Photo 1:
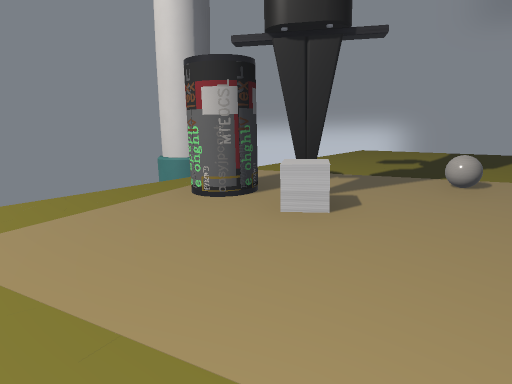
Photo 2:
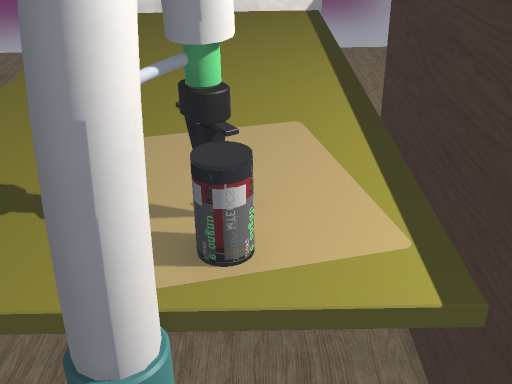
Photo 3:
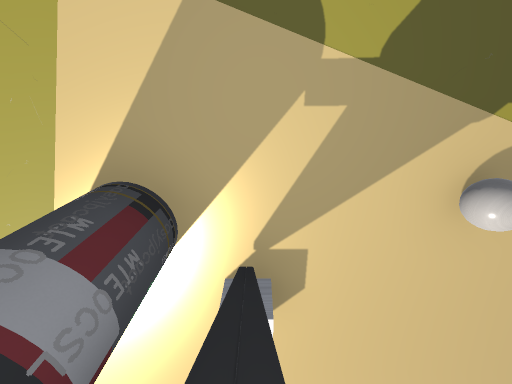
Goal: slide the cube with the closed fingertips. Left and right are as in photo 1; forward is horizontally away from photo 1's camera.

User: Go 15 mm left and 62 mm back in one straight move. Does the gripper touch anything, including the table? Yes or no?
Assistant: Yes
